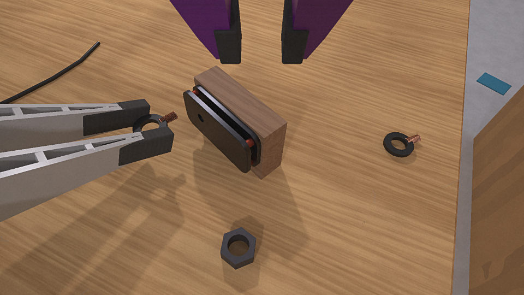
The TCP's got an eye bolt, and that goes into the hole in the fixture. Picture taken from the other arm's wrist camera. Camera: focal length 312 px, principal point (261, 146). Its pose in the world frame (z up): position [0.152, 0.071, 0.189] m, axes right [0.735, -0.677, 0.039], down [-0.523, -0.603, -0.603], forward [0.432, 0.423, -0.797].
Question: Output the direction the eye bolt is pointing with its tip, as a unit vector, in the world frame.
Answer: [1.00, -0.05, 0.00]
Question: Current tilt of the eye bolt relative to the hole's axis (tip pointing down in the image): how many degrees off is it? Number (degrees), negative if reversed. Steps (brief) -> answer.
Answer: Tip at (175, 114)
20 mm back along its center line: (149, 128)
If it were straight, that would be at (149, 129)
The difference has a component of 1.2 px up in the image
At about 1.56 px/mm, that's 1.2 / 1.56 = 0.8 mm
Its rear end leans asin(0.8 / 20) = 2° that way, so its tip points down in the image
Answer: 2
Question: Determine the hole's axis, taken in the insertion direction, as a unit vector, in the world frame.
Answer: [1.00, 0.00, 0.00]
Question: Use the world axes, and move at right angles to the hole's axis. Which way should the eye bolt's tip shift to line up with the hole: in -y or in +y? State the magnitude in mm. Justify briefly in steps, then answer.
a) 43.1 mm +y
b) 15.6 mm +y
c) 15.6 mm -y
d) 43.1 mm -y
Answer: Move down in the image ≈ 10.2 mm, along [0.00, -0.76, -0.65]
Move away from the camera ≈ -12.1 mm, along [0.00, 0.65, -0.76]
y: 10.2 × -0.76 + -12.1 × 0.65 = -15.6 mm
Answer: c
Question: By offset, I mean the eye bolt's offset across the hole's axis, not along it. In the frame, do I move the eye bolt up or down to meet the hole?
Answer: down
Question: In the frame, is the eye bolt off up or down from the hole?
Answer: up
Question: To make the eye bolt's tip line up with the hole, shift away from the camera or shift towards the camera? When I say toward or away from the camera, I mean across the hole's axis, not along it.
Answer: Towards
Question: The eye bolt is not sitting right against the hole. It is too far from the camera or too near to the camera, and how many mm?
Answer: Too far from the camera, by 12.1 mm.
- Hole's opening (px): (200, 118)
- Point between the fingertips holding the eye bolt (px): (157, 124)
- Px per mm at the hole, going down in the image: 1.5
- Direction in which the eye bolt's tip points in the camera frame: [0.77, -0.49, 0.41]
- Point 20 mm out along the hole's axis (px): (175, 133)
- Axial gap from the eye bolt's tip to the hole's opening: 9.9 mm
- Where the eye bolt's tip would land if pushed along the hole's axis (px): (187, 107)
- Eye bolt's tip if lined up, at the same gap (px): (188, 125)
